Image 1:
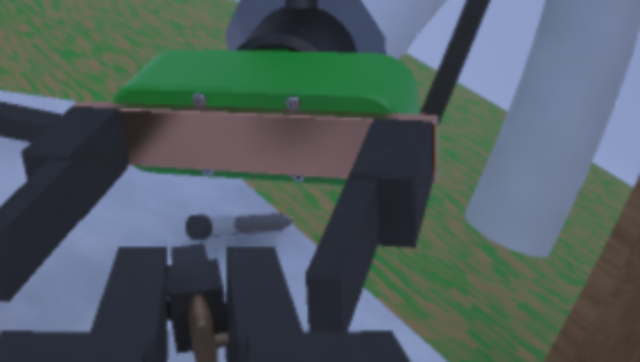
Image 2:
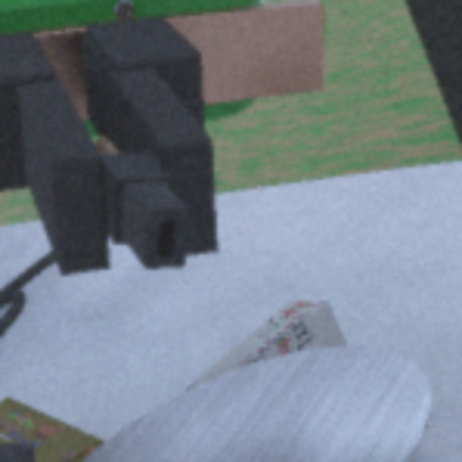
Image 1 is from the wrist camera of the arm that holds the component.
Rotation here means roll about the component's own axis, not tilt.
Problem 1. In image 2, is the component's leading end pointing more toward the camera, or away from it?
toward

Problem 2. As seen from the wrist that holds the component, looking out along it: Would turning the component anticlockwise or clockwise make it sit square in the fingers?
clockwise
